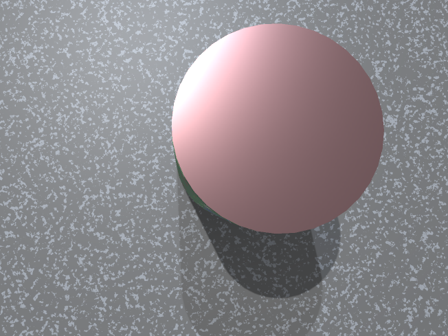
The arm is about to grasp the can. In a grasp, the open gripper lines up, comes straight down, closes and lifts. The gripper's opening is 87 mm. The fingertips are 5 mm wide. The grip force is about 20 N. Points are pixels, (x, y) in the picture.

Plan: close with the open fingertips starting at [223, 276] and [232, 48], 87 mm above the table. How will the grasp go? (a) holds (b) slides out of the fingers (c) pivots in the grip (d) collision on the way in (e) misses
a
